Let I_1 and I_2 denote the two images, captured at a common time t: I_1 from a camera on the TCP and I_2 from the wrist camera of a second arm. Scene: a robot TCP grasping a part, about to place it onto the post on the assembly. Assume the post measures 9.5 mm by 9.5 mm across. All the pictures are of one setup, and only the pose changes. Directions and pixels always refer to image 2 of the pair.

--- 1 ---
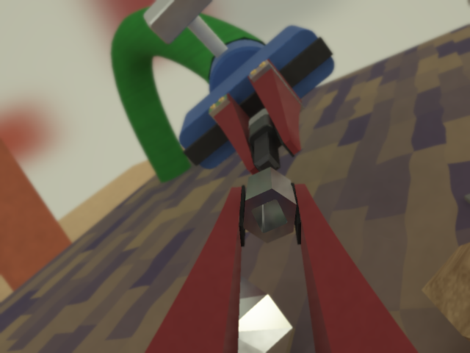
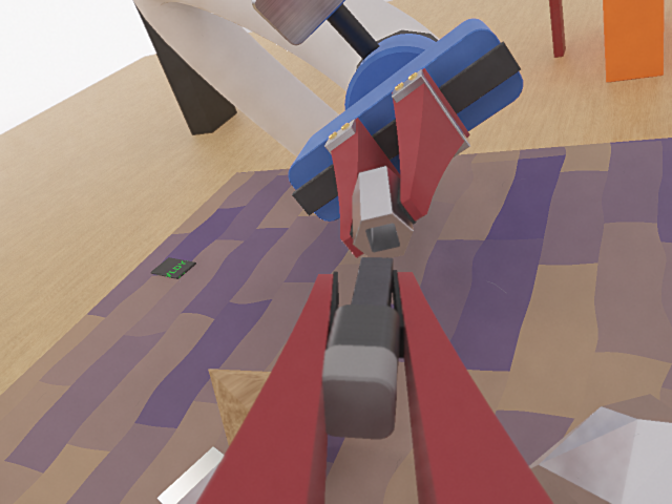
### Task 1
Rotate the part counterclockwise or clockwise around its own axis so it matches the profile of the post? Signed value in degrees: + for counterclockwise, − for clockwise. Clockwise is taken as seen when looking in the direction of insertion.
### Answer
13

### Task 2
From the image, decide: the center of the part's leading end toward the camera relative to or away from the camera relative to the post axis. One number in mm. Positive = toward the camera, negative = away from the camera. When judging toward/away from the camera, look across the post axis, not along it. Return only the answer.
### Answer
0

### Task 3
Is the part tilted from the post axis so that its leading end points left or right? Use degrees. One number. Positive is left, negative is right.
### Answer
-8
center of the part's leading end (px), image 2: (383, 238)

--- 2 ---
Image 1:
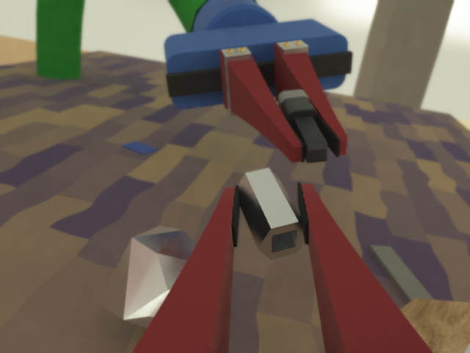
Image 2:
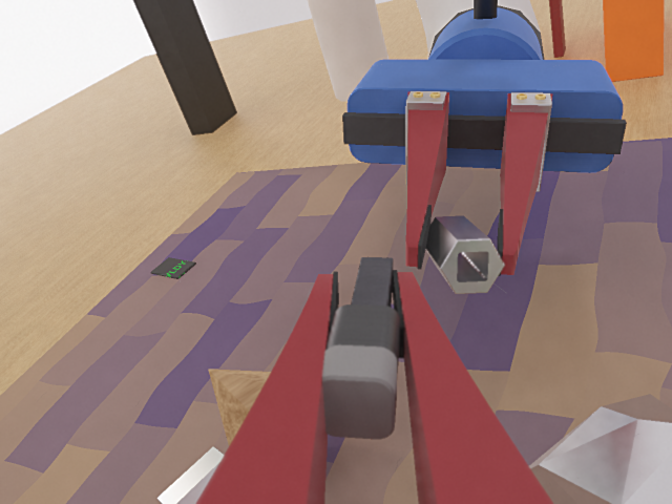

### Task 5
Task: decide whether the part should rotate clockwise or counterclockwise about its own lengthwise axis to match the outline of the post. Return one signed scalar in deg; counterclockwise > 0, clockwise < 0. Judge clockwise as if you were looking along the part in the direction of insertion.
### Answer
0

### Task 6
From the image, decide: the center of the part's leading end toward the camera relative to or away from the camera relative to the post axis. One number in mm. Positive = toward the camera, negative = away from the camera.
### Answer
-6

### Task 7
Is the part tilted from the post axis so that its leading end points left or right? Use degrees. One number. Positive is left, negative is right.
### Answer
-11
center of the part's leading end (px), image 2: (472, 267)

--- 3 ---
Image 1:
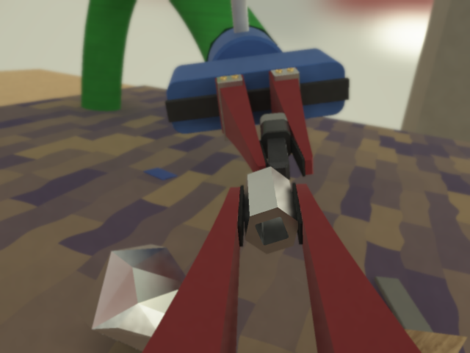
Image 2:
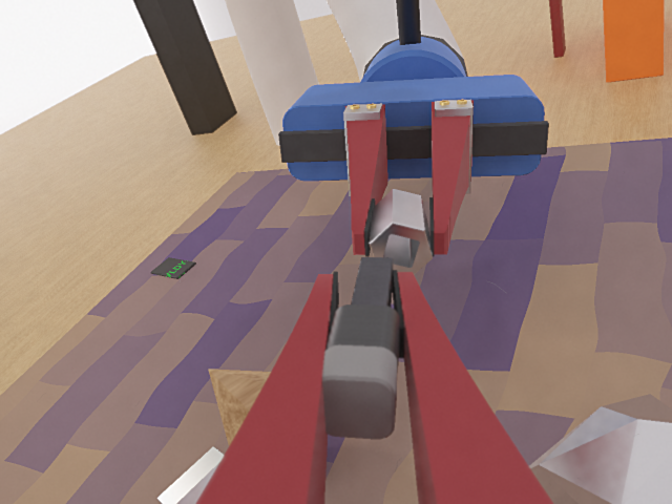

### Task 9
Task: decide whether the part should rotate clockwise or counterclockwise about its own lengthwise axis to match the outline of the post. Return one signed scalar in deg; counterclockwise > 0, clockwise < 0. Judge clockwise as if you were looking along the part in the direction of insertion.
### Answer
-15

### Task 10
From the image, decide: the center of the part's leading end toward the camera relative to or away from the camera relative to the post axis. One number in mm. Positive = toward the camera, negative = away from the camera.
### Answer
1

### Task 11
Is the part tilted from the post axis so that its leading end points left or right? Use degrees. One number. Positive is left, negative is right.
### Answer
-2
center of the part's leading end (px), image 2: (400, 251)
